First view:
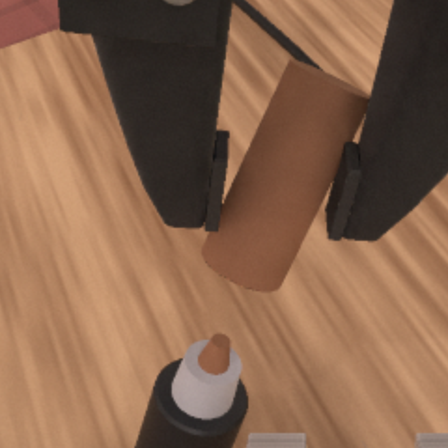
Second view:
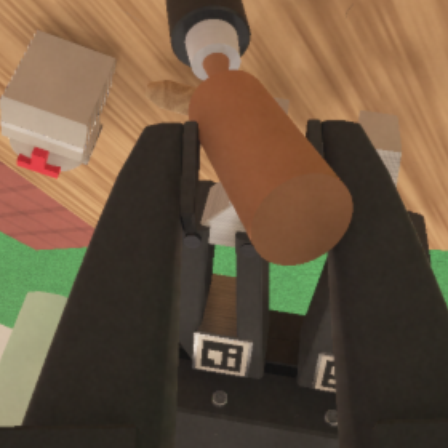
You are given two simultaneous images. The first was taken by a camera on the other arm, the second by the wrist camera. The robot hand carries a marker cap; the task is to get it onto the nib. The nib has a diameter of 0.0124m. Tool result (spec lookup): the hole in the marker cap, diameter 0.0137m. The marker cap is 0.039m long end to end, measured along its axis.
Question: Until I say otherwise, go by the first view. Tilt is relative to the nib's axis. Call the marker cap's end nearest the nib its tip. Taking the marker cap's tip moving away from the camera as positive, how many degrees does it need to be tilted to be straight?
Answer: 17°
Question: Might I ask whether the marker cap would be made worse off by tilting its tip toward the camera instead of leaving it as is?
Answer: Yes
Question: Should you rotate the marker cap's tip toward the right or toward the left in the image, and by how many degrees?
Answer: Toward the right, 6°
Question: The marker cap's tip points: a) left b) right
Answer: a
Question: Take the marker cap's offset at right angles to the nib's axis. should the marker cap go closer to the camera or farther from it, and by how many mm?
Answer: closer to the camera, 4.6 mm
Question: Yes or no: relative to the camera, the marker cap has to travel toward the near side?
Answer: Yes
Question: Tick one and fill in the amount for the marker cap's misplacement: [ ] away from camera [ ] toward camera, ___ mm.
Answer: Away from camera, 4.6 mm
